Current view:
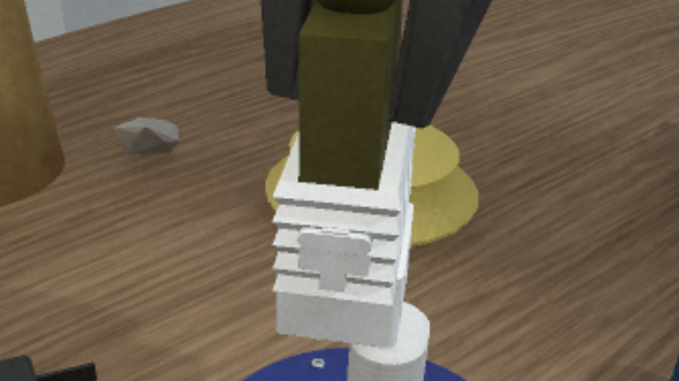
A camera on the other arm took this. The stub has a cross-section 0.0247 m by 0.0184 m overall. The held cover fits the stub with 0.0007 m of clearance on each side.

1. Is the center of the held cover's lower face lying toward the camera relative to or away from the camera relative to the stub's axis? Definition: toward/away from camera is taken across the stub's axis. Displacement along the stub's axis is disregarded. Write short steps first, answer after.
Bottom at (345, 299), stub at (391, 325)
Gap along the axis ≈ 0.1 mm
Pushed straight on, it lands at (345, 299)
Its miss has a component of 21.7 px away from the camera
Scale that way ≈ 2.43 px/mm
Offset = 21.7 / 2.43 = 8.9 mm
Final answer: Away
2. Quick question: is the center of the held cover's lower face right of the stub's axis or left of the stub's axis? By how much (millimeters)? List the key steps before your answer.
Bottom at (345, 299), stub at (391, 325)
Gap along the axis ≈ 0.1 mm
Pushed straight on, it lands at (345, 299)
Its miss has a component of 48.2 px left
Scale that way ≈ 4.1 px/mm
Offset = 48.2 / 4.1 = 11.8 mm
Final answer: 11.8 mm left
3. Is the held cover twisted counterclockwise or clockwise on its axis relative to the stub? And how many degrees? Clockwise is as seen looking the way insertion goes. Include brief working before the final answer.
Across its bottom, its midline runs from (288, 292) to (402, 306)
Matched to the stub, that would run from (289, 289) to (401, 308)
So it's rolled about 4° counterclockwise
Final answer: 4° counterclockwise
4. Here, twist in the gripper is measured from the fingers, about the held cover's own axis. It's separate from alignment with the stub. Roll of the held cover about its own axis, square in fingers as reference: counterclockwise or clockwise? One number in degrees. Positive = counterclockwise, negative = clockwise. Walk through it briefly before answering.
Across its bottom, its midline runs from (288, 292) to (402, 306)
Square in the fingers, that would run from (294, 282) to (398, 316)
So it's rolled about 18° counterclockwise
Final answer: 18
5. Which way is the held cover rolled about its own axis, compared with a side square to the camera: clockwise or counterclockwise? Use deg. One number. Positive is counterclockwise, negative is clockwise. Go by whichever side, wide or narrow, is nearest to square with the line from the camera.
-6
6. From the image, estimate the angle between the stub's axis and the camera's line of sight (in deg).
53
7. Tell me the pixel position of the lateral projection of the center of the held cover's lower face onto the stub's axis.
(391, 324)
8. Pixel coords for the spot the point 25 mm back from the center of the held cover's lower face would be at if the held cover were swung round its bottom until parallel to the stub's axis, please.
(349, 211)
